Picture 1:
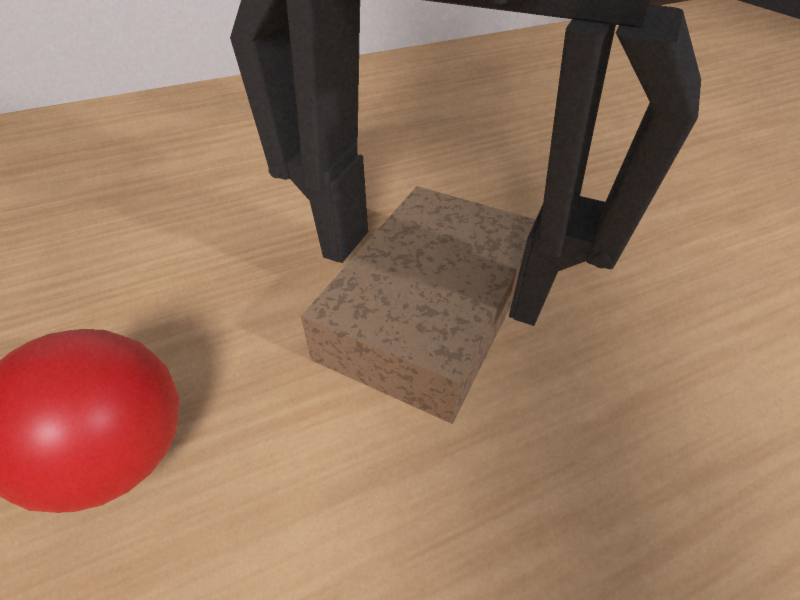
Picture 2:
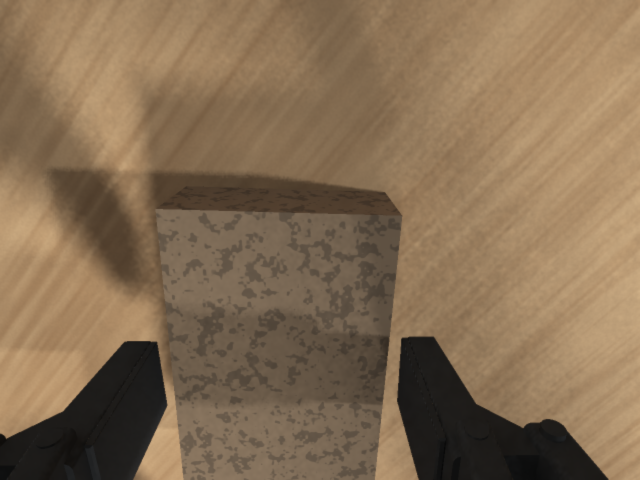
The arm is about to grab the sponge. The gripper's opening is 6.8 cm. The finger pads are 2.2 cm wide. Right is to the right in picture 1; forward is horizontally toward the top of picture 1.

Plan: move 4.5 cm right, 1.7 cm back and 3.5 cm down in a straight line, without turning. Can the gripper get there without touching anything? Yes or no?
No
